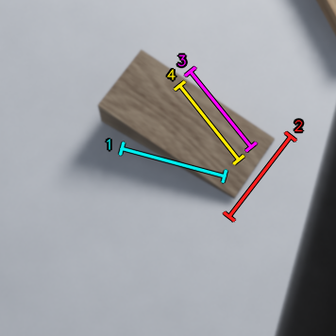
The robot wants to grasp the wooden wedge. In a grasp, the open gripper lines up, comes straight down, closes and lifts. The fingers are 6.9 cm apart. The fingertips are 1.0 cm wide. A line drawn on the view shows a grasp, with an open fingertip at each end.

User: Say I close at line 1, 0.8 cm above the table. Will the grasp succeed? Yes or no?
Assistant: No
